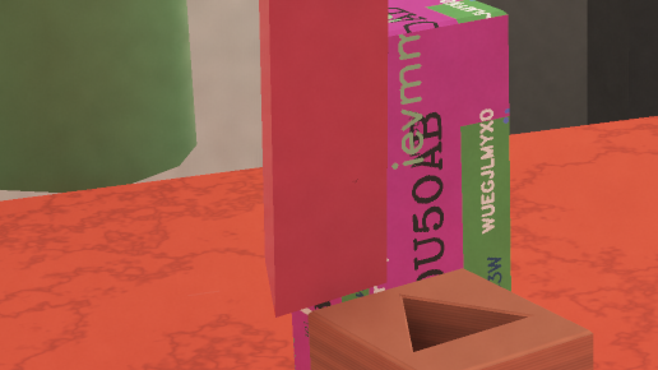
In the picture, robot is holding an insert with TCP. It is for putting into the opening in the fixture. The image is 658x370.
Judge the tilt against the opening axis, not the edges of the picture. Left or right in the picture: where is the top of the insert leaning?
Right
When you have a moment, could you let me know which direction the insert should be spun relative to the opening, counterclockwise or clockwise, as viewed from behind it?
Clockwise
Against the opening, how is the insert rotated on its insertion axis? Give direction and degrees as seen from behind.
Anticlockwise 3.3°
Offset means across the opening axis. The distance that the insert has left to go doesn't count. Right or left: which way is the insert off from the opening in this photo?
It's off to the left.
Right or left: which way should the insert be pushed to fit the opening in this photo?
It should be pushed to the right.
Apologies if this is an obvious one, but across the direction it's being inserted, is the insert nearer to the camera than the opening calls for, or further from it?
further
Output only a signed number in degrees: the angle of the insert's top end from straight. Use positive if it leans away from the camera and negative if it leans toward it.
-3.2
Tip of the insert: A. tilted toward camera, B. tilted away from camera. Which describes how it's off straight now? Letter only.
B
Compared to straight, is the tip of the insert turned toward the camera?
No
